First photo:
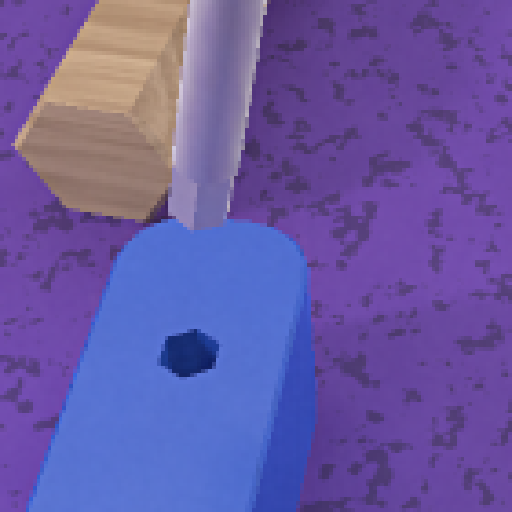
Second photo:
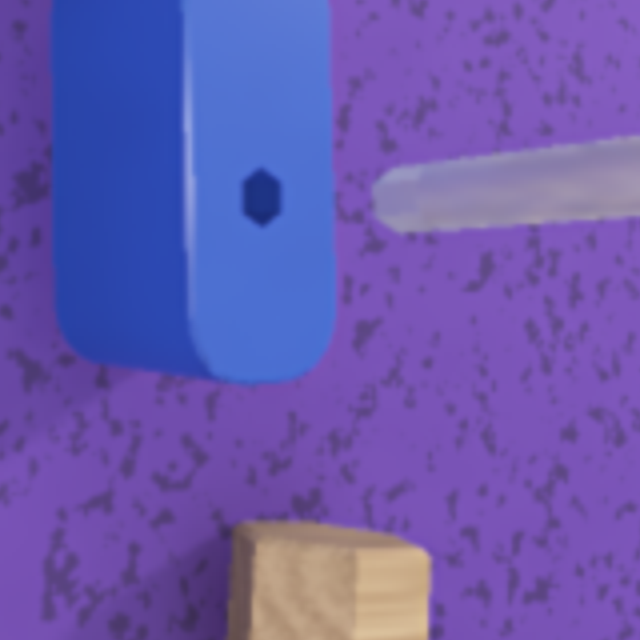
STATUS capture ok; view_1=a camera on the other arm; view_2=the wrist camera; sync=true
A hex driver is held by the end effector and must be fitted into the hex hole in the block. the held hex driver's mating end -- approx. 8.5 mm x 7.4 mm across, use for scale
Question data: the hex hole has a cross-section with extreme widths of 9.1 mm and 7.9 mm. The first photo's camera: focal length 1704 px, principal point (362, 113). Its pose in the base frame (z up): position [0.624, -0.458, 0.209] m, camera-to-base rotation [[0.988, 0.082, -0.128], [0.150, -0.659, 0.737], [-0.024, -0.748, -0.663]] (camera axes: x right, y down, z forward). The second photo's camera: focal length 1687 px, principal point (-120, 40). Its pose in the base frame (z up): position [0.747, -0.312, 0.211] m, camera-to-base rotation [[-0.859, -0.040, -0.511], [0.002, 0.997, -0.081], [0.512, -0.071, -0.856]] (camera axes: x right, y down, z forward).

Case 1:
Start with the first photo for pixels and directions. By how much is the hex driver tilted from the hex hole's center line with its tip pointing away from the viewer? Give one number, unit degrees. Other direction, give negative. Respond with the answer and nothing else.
8
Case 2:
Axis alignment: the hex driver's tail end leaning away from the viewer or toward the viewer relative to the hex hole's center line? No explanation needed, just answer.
Toward
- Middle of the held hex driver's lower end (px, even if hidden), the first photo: (199, 208)
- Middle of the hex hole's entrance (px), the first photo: (189, 353)
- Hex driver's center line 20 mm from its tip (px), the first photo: (213, 103)
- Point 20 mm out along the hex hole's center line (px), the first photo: (175, 253)
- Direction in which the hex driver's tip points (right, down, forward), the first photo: [-0.16, 0.67, 0.73]
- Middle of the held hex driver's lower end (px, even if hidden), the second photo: (394, 200)
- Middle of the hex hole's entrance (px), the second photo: (261, 197)
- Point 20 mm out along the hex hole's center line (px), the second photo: (365, 198)
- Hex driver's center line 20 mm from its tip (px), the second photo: (498, 190)
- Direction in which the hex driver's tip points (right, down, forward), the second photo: [-0.33, 0.15, 0.93]
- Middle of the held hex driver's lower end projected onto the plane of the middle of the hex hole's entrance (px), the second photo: (241, 198)
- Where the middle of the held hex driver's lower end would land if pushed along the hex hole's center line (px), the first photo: (217, 355)
